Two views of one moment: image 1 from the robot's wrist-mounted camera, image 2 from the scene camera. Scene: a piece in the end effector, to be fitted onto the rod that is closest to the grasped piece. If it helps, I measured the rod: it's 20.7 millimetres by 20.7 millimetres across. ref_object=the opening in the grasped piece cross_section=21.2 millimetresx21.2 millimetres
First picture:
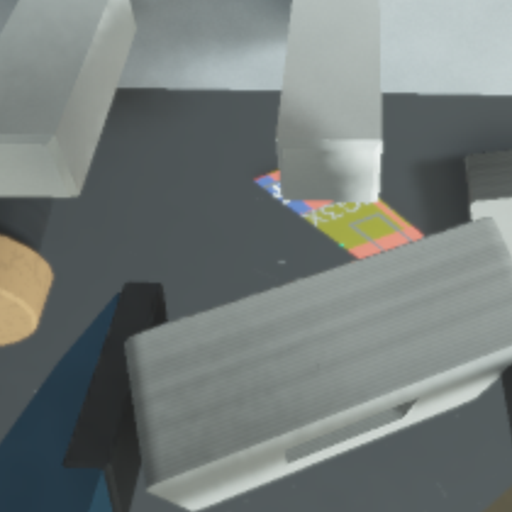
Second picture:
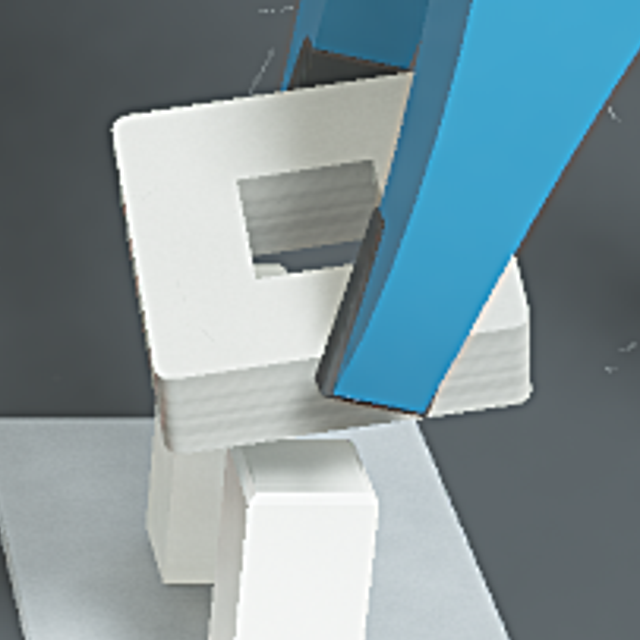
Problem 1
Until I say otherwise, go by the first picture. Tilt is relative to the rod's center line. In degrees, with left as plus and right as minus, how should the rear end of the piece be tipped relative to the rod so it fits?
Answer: +20°

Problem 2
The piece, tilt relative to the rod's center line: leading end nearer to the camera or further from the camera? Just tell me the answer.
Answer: Nearer

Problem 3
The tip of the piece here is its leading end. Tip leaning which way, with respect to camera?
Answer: Toward the camera.

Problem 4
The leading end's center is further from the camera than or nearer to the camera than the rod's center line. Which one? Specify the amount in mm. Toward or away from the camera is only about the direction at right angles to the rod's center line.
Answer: 0.2 mm nearer

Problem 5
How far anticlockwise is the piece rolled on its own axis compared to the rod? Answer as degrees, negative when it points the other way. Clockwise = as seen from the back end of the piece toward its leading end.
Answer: -1
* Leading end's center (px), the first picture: (317, 320)
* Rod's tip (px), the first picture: (328, 176)
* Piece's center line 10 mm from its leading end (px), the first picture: (334, 381)
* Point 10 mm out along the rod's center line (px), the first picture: (326, 220)
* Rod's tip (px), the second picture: (302, 465)
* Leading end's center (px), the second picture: (320, 296)
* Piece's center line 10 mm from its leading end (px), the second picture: (317, 252)
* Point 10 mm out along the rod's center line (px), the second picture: (308, 410)
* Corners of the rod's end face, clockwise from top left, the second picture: (237, 439), (348, 438), (369, 492), (256, 493)
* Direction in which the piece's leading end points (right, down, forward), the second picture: [0.14, 0.65, 0.75]
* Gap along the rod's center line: 29.8 mm
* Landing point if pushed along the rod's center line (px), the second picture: (303, 463)
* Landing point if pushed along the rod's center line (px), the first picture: (324, 175)

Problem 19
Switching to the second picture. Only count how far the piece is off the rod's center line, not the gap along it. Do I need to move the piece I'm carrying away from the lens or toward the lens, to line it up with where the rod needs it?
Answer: I need to move it toward the lens.

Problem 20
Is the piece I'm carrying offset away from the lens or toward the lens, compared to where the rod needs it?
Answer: It's offset away from the lens.

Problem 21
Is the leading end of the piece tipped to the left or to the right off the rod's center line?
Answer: Right

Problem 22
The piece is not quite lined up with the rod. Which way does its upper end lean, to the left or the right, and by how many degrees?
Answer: To the left, 7°
